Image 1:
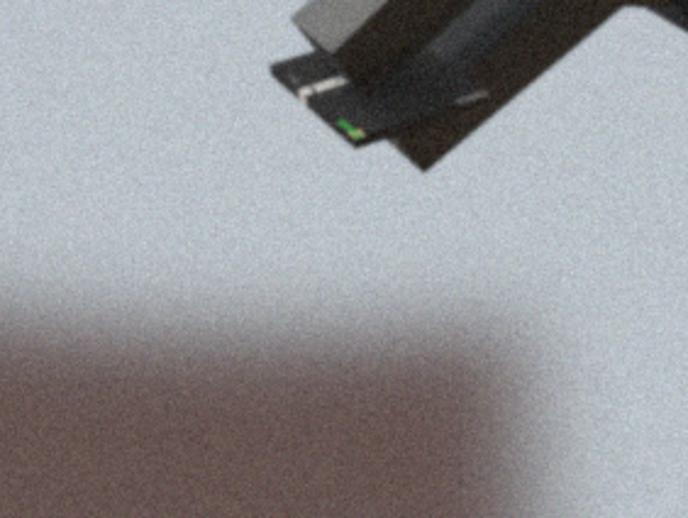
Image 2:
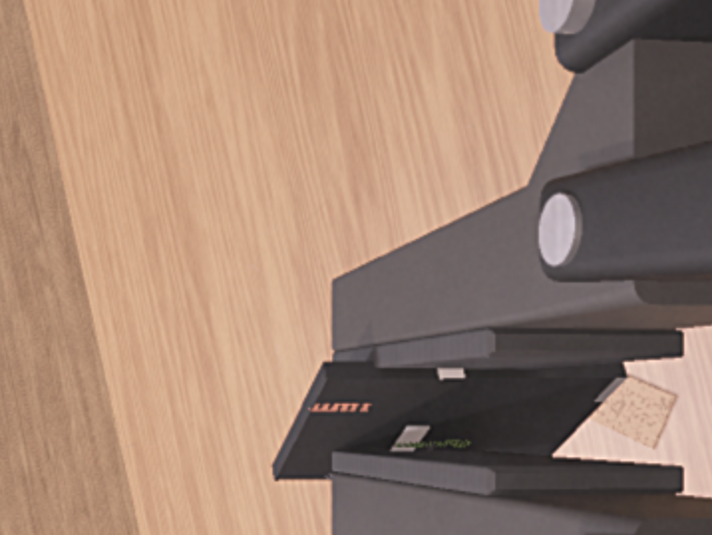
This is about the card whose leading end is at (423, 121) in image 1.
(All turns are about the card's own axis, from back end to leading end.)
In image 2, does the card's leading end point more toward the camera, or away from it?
away
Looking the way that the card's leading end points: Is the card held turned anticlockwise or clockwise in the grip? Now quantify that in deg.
28 degrees anticlockwise
